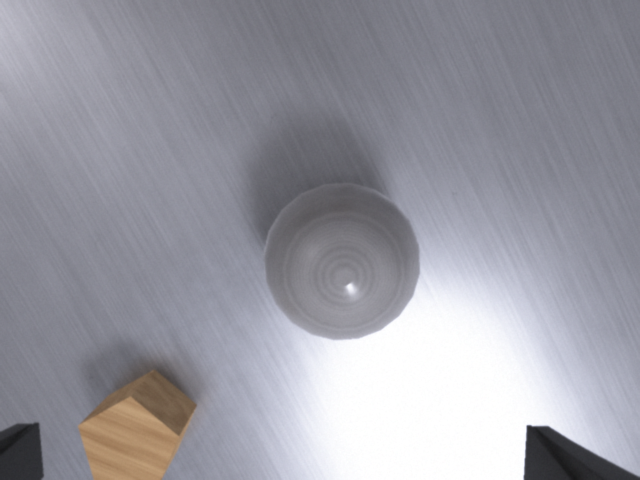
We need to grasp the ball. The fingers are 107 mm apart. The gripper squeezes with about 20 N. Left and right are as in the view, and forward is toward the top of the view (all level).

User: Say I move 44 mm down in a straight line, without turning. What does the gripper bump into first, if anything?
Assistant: Nothing
